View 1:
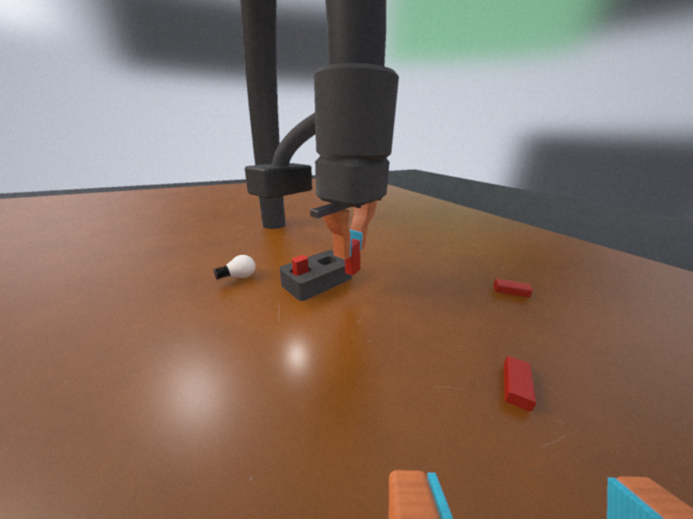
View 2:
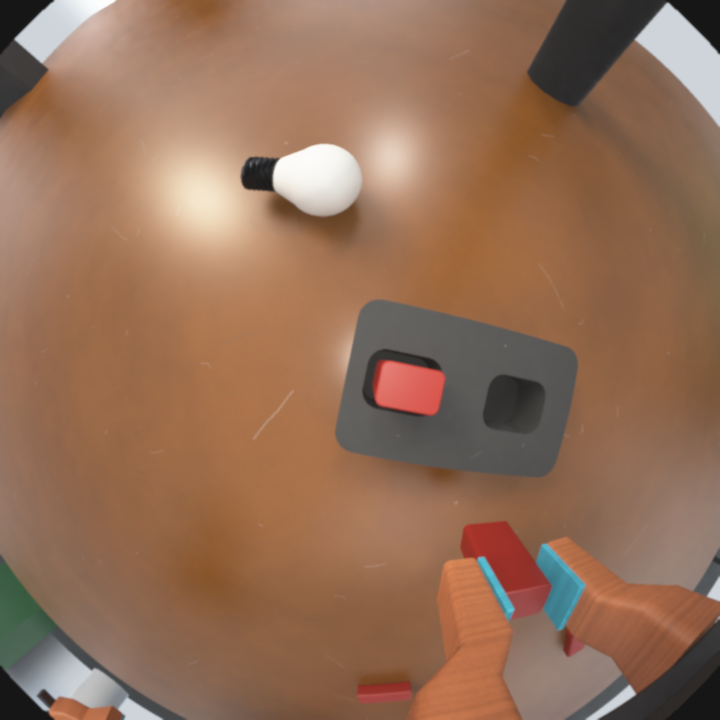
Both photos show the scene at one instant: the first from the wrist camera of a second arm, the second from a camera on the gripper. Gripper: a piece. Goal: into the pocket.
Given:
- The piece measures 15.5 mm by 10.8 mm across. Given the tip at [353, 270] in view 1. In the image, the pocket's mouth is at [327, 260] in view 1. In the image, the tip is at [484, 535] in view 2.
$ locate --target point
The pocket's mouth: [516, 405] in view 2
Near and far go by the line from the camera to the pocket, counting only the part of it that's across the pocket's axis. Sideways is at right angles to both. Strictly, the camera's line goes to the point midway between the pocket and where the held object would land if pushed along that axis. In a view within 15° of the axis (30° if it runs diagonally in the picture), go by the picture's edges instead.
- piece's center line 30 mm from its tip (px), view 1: [352, 245]
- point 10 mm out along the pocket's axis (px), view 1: [327, 252]
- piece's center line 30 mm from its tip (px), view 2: [514, 595]
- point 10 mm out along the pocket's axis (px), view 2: [532, 410]
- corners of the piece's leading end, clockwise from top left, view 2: [463, 523], [508, 519], [502, 546], [459, 550]
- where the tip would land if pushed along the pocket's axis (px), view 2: [479, 528]
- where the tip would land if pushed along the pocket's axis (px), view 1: [352, 274]

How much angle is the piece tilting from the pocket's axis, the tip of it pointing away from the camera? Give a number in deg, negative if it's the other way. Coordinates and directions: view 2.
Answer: 5

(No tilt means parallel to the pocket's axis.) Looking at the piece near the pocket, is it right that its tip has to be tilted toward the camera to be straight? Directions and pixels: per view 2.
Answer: Yes

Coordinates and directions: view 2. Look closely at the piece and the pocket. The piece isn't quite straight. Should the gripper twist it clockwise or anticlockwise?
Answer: clockwise

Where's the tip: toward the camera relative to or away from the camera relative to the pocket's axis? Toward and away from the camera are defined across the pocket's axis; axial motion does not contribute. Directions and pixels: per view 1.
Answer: toward

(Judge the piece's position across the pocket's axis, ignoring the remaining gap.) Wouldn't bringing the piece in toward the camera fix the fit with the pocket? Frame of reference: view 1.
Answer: No
